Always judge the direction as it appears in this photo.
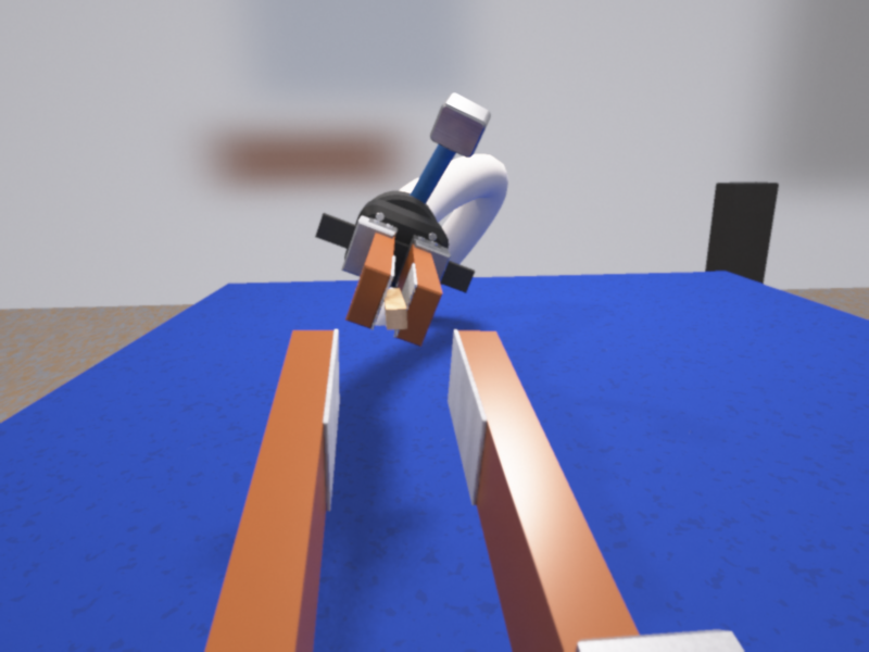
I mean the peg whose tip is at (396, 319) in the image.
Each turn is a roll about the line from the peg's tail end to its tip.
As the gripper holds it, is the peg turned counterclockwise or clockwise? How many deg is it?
Counterclockwise, 22.6°
